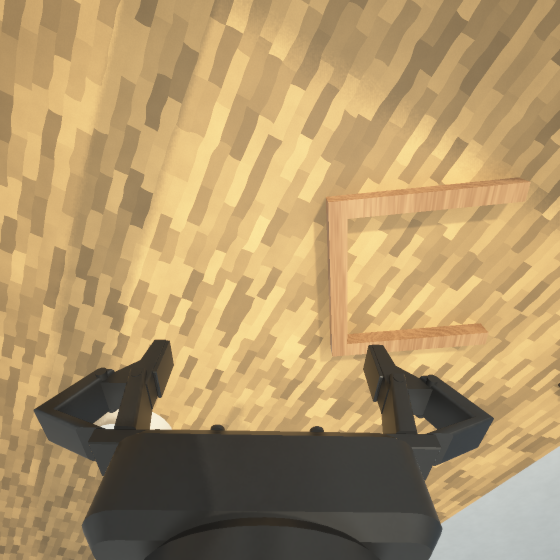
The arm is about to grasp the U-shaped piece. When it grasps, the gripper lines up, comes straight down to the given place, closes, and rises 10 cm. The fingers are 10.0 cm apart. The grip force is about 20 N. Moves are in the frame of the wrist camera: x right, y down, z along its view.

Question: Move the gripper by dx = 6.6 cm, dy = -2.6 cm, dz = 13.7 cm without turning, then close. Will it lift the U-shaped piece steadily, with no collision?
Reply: Yes.

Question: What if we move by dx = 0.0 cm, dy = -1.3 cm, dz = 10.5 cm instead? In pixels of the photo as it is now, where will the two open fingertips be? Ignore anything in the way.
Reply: [213, 308] and [332, 311]

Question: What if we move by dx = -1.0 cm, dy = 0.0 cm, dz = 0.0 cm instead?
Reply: [153, 352] and [346, 356]
